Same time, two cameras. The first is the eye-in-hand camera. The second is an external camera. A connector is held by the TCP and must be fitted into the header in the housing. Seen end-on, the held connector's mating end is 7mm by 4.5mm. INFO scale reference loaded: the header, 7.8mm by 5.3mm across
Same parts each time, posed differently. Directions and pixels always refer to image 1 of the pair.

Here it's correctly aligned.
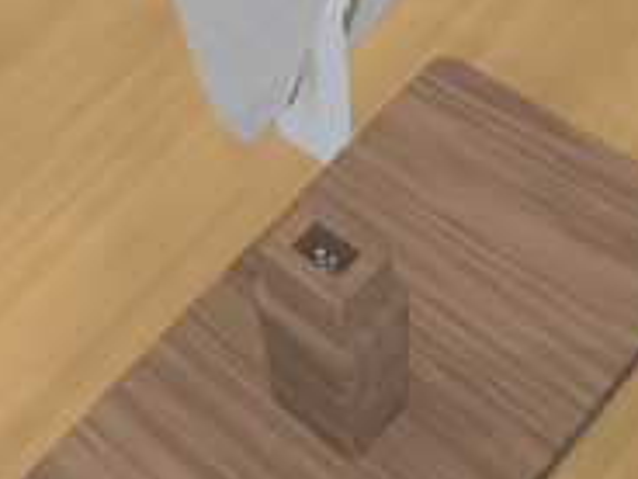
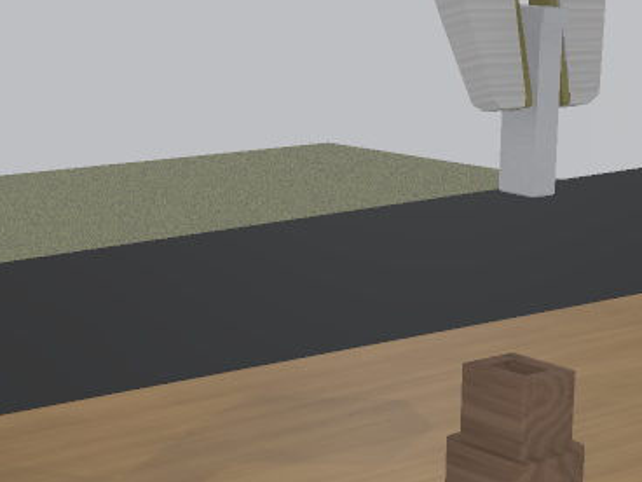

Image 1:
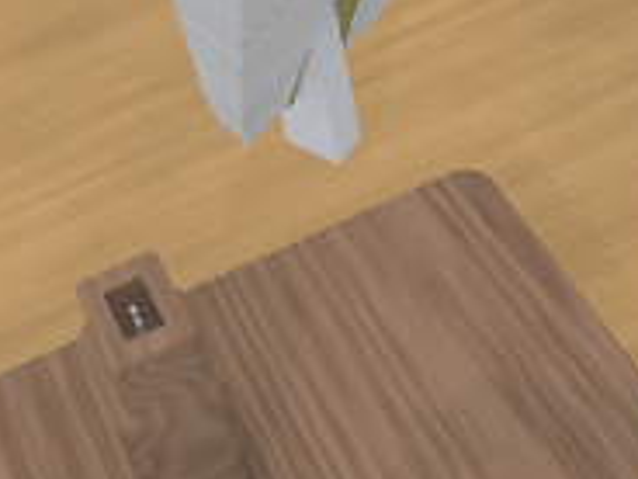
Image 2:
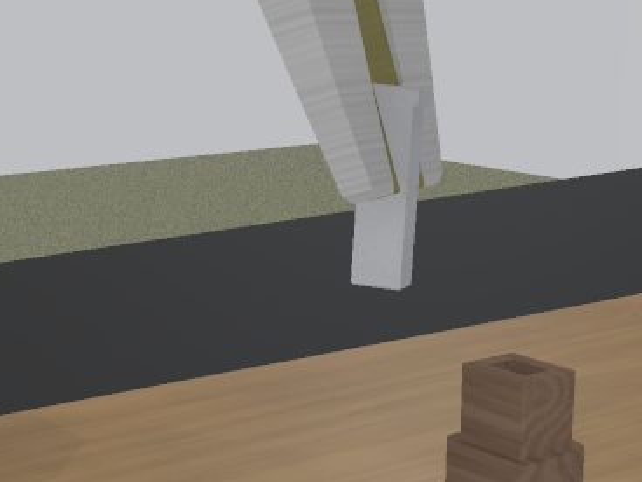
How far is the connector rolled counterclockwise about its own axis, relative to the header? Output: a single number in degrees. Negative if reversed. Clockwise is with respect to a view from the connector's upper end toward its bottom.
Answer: 29.1
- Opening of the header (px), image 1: [133, 308]
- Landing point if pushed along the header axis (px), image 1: [335, 218]
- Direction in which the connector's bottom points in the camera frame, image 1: [0.27, 0.64, 0.72]
